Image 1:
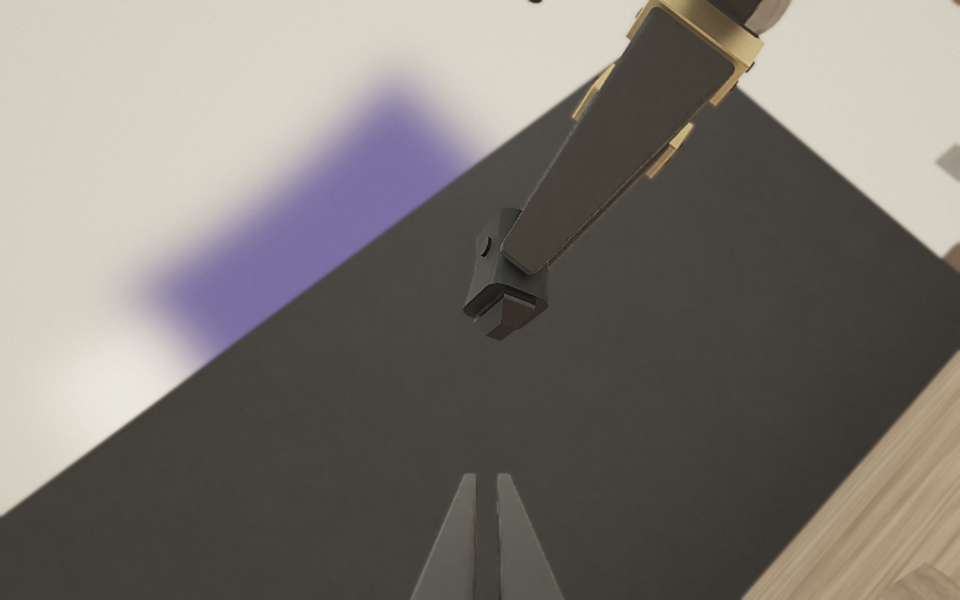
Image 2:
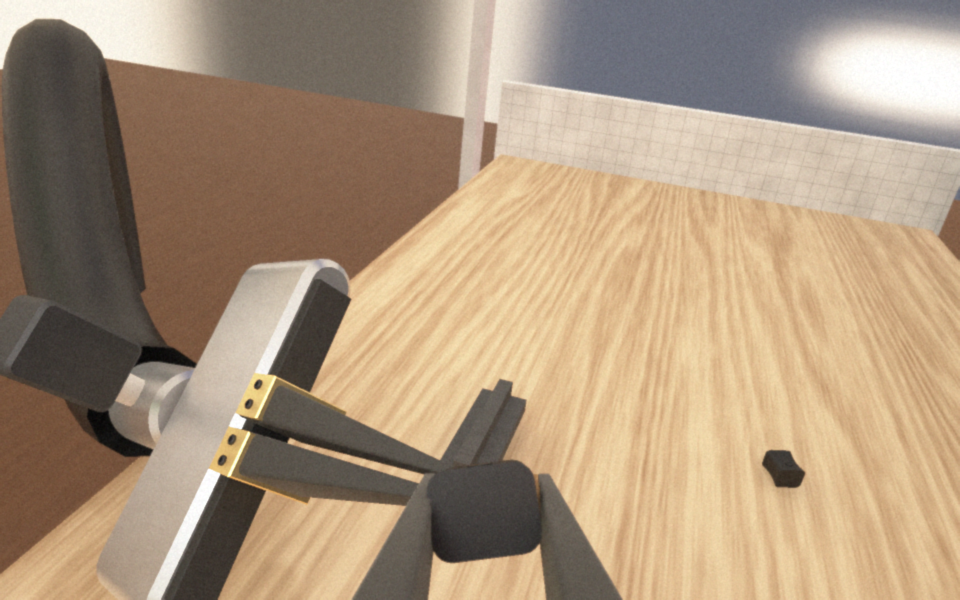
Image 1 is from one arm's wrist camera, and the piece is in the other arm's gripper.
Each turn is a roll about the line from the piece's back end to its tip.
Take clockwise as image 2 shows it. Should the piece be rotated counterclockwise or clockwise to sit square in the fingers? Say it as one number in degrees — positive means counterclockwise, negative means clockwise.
-7
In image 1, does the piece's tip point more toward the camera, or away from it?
Toward
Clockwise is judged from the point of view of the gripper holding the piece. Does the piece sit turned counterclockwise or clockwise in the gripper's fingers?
Counterclockwise
